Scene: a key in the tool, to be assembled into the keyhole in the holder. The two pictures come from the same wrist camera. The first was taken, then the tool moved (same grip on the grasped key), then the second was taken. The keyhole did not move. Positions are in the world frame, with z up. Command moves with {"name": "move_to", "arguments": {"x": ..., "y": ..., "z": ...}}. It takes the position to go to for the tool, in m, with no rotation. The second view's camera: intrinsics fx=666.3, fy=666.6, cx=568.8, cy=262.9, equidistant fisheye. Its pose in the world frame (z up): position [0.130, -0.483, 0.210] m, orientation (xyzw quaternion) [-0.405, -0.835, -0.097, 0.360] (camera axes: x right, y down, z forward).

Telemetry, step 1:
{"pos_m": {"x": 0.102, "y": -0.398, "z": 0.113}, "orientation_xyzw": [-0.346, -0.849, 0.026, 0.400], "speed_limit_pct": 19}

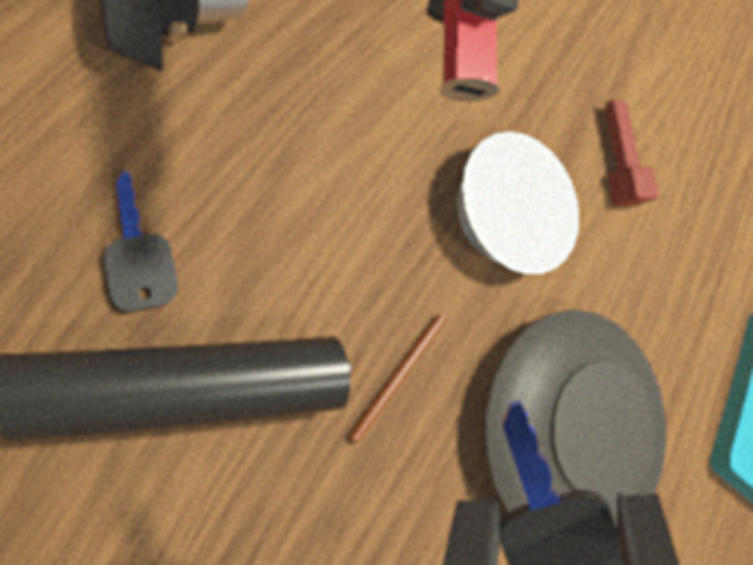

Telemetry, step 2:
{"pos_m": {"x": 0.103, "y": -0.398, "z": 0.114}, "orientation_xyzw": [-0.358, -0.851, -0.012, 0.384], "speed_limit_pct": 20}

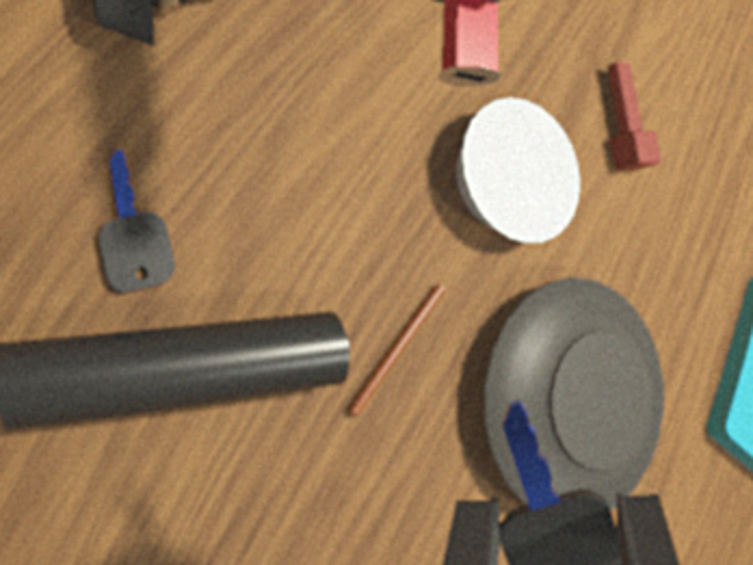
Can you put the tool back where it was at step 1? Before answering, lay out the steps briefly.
Now at {"x": 0.103, "y": -0.398, "z": 0.114}
Move by {"x": -0.001, "y": 0.000, "z": -0.001}
x: 0.103 - 0.001 = 0.102
y: -0.398 + 0.000 = -0.398
z: 0.114 - 0.001 = 0.113
Answer: {"name": "move_to", "arguments": {"x": 0.102, "y": -0.398, "z": 0.113}}

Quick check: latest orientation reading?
[-0.358, -0.851, -0.012, 0.384]
